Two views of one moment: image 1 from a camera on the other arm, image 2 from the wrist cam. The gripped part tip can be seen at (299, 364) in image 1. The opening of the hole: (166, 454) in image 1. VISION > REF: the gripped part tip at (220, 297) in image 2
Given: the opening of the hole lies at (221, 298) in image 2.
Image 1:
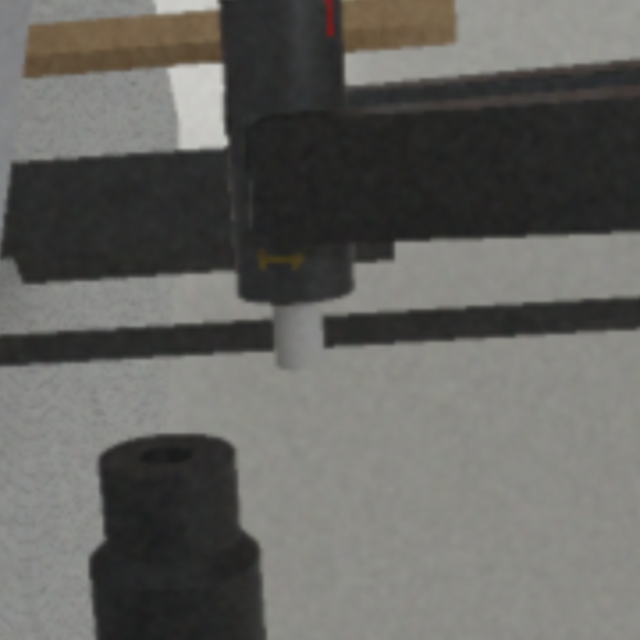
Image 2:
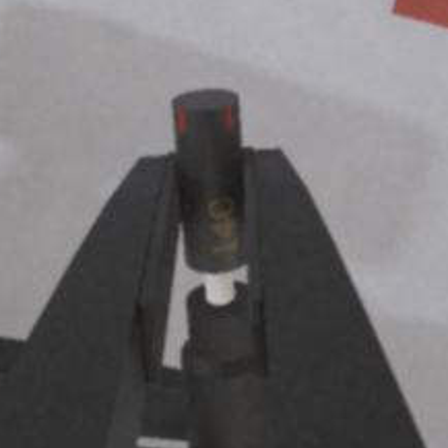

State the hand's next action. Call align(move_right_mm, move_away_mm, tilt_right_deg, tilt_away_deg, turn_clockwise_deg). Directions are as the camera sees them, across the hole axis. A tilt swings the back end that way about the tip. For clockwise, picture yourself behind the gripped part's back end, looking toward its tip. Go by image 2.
align(0.1, 11.3, 0, 0, 0)
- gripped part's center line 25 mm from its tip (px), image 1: (282, 48)
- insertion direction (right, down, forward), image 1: [0.07, 0.96, 0.26]
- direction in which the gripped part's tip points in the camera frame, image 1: [0.07, 0.96, 0.26]
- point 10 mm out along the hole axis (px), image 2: (216, 237)
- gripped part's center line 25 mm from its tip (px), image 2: (207, 128)
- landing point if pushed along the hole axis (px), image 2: (223, 340)
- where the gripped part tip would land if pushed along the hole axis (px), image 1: (304, 442)
